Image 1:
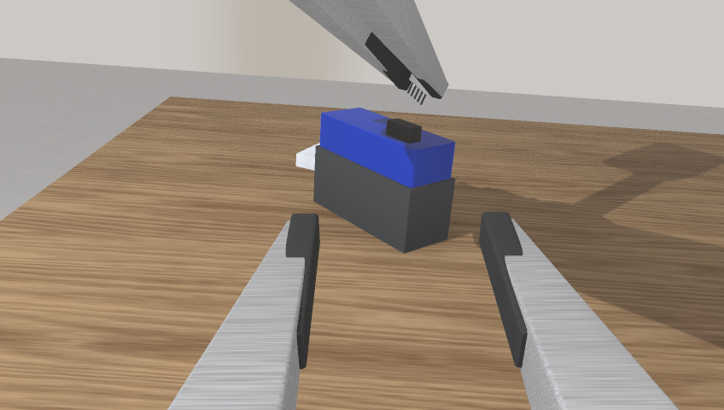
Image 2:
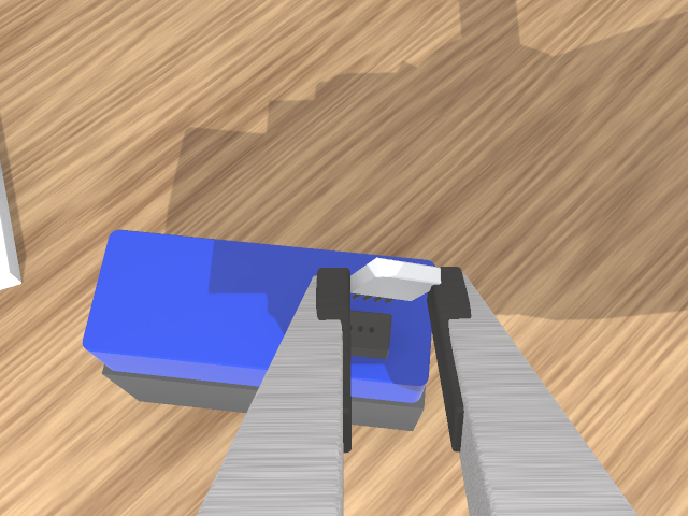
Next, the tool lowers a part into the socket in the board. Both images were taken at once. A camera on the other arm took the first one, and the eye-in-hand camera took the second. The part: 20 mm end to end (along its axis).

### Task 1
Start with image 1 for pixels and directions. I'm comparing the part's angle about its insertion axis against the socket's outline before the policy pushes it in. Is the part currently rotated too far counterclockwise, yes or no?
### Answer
Yes.

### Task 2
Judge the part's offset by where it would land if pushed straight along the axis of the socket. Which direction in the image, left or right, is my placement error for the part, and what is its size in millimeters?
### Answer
Right, 4 mm

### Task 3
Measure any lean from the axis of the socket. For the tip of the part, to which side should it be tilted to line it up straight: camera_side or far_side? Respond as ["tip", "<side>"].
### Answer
["tip", "camera_side"]

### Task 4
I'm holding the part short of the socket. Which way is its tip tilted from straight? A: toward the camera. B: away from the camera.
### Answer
B

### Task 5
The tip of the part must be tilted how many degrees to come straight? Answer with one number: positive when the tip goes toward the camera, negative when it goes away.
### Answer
+17.6°

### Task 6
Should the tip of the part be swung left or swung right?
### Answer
It should be swung right.
